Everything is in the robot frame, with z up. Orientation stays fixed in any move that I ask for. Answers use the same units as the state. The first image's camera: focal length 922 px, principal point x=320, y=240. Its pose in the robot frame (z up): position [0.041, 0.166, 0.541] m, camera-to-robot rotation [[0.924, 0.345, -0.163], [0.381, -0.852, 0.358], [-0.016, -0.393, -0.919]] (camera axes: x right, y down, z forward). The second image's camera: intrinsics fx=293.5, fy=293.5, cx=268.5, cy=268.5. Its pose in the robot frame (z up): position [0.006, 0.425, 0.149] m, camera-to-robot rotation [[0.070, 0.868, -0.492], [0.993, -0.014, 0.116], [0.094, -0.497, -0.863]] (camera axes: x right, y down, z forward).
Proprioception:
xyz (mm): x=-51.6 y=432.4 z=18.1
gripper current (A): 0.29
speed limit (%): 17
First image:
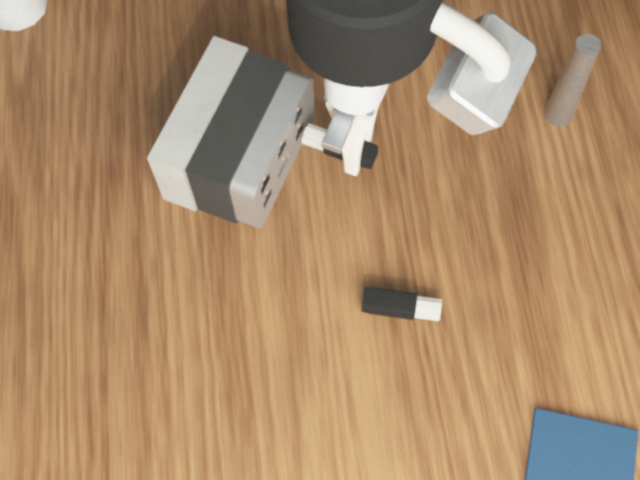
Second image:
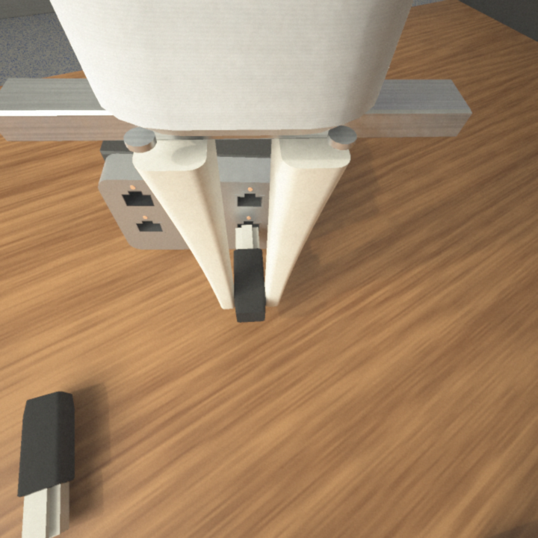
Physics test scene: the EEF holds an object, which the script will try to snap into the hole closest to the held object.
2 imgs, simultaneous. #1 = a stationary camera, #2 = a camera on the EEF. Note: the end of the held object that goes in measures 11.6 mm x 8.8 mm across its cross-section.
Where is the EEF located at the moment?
x=-51.6 y=432.4 z=18.1
